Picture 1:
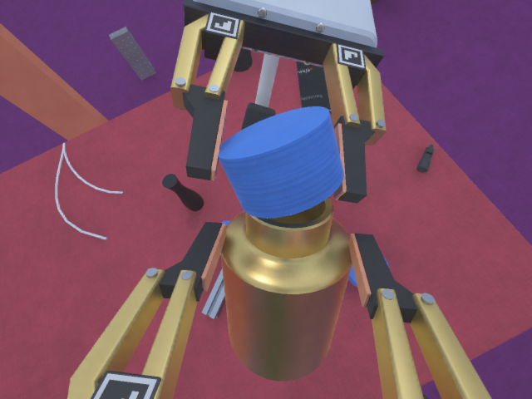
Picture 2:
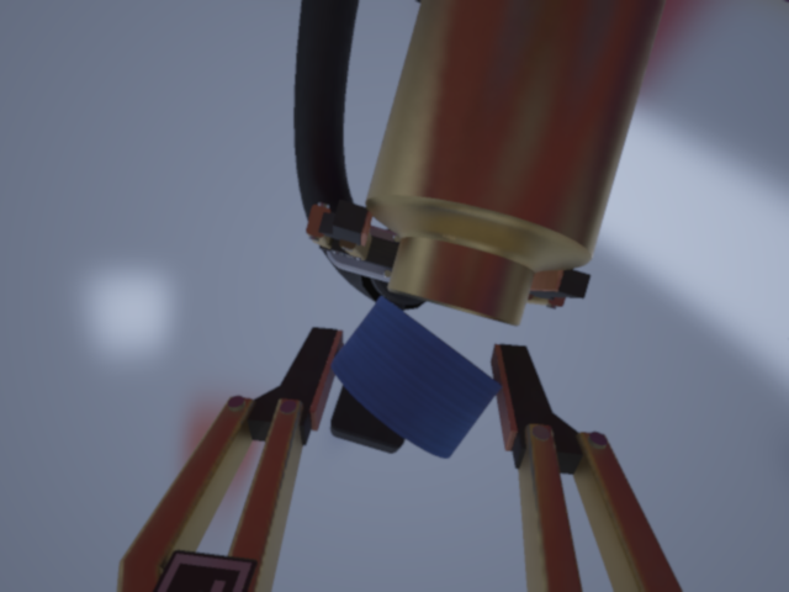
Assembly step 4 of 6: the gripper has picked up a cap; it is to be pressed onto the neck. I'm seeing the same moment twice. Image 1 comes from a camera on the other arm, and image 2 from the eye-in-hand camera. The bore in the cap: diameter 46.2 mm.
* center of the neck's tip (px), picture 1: [289, 201]
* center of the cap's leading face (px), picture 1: [290, 185]
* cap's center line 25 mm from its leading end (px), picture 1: [273, 137]
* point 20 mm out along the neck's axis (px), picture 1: [291, 166]
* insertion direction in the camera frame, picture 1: [-0.02, 0.84, 0.54]
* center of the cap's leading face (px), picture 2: [439, 339]
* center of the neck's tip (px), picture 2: [451, 308]
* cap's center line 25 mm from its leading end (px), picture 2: [396, 397]
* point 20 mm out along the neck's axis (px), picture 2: [435, 365]
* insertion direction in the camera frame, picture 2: [0.27, -0.96, -0.01]
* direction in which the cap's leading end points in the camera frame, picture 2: [0.60, -0.80, 0.03]
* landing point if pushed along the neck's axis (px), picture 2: [448, 307]
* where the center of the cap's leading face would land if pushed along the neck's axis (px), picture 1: [288, 205]
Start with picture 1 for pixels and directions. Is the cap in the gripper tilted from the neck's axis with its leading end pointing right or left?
right
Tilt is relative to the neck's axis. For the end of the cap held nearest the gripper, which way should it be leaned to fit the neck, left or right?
right
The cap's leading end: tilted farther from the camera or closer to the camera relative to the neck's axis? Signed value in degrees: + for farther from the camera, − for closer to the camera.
0
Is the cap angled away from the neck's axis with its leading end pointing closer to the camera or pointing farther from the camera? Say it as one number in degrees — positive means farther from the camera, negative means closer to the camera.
0
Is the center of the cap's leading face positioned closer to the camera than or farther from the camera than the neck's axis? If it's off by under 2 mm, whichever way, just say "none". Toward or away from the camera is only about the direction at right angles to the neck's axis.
closer
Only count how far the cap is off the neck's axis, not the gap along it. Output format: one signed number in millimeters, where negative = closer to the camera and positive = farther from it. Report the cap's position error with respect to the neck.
-3.4
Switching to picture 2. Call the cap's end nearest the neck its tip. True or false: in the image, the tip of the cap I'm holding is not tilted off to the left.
True
